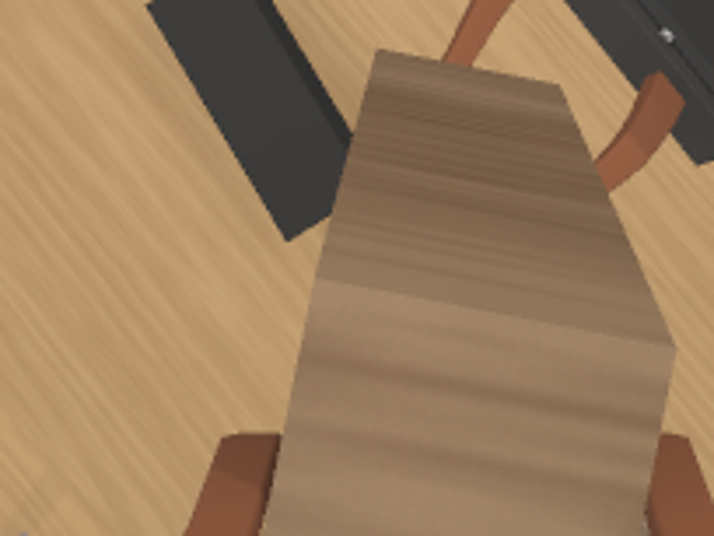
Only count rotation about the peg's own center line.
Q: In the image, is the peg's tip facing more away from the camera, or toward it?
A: Away

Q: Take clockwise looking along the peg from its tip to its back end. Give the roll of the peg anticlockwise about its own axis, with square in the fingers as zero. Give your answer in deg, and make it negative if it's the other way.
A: 11

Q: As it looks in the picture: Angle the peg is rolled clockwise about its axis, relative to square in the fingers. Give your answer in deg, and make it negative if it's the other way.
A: 11

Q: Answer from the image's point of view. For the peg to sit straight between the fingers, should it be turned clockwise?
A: No
